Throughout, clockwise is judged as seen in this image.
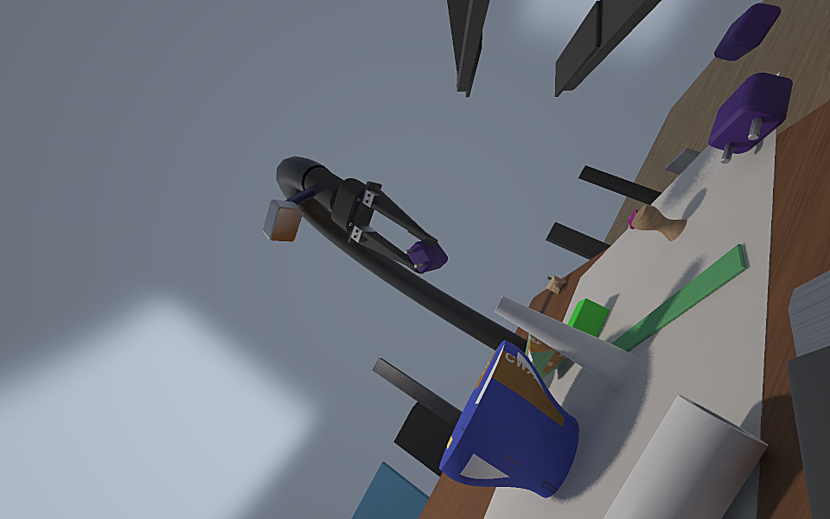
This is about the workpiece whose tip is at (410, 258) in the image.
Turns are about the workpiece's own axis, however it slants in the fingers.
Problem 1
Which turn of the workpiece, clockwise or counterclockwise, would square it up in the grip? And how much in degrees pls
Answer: Counterclockwise, 23°
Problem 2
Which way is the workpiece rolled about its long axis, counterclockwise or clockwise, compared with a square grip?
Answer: Clockwise
